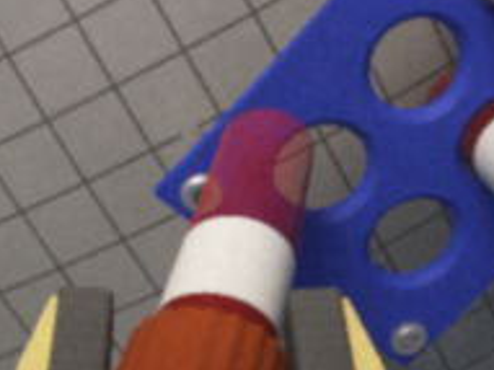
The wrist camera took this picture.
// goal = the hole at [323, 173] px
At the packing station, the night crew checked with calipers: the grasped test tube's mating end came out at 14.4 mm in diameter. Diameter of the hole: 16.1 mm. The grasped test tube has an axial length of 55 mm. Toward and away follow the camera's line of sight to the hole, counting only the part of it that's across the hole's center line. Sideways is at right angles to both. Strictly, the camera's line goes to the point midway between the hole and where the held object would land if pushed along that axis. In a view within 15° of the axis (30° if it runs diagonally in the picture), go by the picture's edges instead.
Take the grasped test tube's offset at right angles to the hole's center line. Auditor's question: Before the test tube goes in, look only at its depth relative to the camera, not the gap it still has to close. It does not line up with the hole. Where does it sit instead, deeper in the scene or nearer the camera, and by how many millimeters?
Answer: Nearer the camera, 11.0 mm

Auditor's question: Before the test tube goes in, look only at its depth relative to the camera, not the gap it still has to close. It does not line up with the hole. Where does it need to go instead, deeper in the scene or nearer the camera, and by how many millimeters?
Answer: Deeper in the scene, 11.0 mm

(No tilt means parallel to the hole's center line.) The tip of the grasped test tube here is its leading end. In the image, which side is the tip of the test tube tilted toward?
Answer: Right

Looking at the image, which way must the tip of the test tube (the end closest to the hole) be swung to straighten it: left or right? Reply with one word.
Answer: left

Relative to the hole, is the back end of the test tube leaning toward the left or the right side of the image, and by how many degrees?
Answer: Toward the left side, 20 degrees

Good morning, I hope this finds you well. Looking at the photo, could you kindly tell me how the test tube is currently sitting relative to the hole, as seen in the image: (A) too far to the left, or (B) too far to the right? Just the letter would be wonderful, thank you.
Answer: A

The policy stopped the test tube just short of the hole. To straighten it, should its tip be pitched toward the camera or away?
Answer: Its tip should be pitched away from the camera.

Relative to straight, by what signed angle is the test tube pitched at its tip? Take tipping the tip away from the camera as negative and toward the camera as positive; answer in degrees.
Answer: +5°

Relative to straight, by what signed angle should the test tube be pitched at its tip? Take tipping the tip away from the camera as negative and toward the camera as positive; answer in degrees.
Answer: -5°
